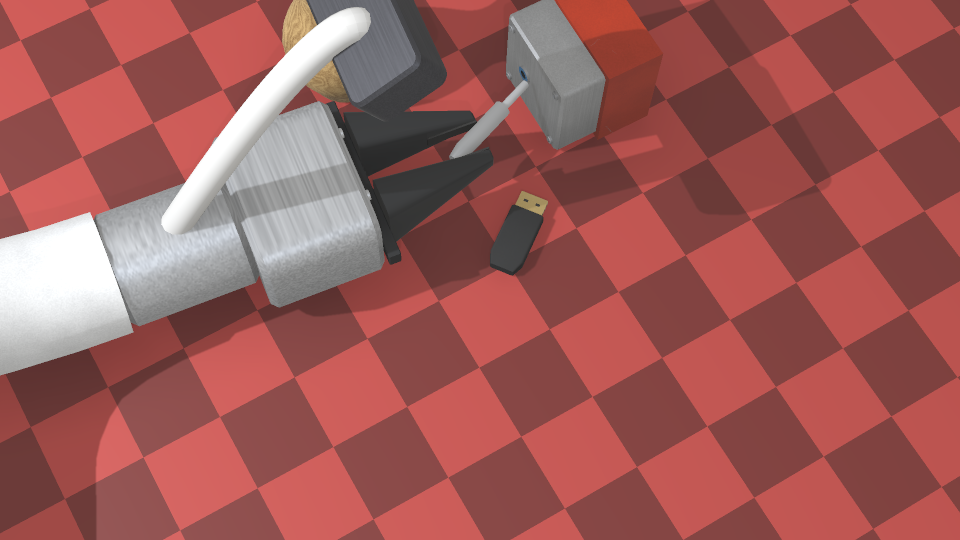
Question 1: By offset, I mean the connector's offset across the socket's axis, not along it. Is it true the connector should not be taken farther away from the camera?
No
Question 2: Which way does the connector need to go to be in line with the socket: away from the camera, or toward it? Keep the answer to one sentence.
It needs to go away from the camera.
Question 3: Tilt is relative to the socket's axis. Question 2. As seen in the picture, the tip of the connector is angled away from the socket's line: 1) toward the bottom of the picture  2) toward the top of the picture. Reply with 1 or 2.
2
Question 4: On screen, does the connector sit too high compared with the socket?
No
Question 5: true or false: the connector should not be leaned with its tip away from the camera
true
